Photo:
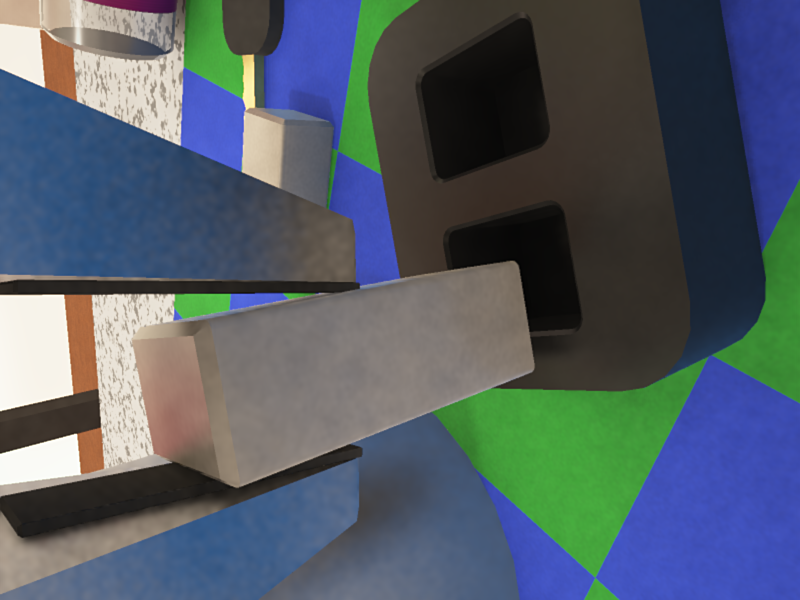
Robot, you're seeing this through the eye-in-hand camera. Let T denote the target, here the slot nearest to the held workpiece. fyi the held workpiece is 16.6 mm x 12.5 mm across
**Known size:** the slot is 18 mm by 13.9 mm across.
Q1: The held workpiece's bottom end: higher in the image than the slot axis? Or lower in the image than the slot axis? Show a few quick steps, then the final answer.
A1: Tip at (476, 318), slot at (505, 276)
Gap along the axis ≈ 2.9 mm
Pushed straight in, it lands at (492, 314)
Its miss has a component of 34.4 px toward the bottom of the picture
Scale that way ≈ 8.25 px/mm
Offset = 34.4 / 8.25 = 4.2 mm
Answer: Lower
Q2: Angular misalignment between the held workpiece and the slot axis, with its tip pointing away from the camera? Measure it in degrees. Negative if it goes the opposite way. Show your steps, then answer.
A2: Tip at (476, 318)
30 mm back along its center line: (249, 380)
If it were straight, that would be at (247, 375)
The difference has a component of 1.0 px nearer to the camera
At about 4.84 px/mm, that's 1.0 / 4.84 = 0.2 mm
Its tail end leans asin(0.2 / 30) = 0° that way
Answer: 0
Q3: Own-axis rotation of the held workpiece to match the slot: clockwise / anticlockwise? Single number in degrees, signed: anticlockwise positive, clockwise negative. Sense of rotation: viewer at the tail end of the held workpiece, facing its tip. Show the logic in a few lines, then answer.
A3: Across its tip, its midline runs from (469, 275) to (483, 361)
Matched to the slot, that would run from (468, 275) to (484, 361)
So it's rolled about 2° clockwise
Answer: 2
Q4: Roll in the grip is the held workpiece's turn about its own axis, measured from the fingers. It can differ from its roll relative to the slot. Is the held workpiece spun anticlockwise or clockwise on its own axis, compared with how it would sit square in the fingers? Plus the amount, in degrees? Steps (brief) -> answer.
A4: Across its tip, its midline runs from (469, 275) to (483, 361)
Square in the fingers, that would run from (471, 274) to (481, 361)
So it's rolled about 4° anticlockwise
Answer: Anticlockwise, 4 degrees
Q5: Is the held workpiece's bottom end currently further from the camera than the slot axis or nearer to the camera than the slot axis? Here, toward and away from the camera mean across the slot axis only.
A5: Further
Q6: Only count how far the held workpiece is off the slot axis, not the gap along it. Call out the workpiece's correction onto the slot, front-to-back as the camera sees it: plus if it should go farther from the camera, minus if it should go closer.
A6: -3.4 mm
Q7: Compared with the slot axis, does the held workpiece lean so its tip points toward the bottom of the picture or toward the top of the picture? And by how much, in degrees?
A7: Up, 1 degree
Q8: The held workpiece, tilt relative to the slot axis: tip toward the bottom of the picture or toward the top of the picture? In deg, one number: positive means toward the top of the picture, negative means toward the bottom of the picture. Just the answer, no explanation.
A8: 1
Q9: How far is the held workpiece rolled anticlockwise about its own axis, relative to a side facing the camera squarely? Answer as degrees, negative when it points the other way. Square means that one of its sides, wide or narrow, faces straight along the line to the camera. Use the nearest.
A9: -9
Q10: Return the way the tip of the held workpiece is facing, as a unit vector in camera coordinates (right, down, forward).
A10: [0.75, -0.16, 0.64]
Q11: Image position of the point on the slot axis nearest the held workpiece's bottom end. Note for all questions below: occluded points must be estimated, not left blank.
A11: (489, 279)
